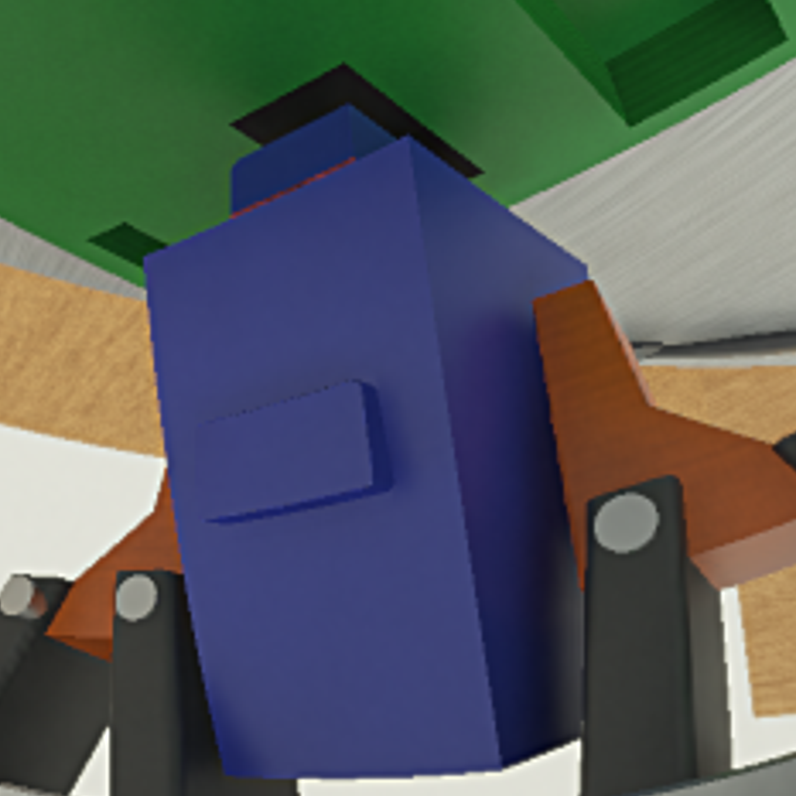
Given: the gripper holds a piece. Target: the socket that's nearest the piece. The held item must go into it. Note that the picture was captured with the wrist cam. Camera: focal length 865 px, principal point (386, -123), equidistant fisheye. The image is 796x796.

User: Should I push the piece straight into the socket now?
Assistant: Yes. It's lined up and straight, so guide it straight in.

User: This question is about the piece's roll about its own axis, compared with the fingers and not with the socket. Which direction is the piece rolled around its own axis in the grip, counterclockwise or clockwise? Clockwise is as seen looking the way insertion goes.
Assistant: counterclockwise

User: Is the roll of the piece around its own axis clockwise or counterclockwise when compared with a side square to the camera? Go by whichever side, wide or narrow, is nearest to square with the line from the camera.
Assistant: counterclockwise

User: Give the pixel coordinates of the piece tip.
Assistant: (368, 184)

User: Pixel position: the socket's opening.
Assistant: (364, 151)

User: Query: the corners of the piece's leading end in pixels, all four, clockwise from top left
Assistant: (237, 159), (348, 103), (483, 202), (384, 246)

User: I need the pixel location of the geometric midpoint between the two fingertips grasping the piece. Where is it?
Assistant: (402, 378)

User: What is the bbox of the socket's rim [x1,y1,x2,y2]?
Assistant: [228, 61, 485, 220]

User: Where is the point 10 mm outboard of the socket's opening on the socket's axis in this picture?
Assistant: (374, 225)

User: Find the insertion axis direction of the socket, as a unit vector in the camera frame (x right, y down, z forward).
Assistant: [-0.12, -0.60, 0.79]

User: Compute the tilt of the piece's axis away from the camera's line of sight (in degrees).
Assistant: 58

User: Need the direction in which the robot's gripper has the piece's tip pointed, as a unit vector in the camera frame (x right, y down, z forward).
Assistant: [-0.12, -0.60, 0.79]

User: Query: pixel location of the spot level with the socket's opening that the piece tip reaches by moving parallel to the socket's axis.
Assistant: (364, 151)

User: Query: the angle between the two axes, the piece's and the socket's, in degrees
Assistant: 0
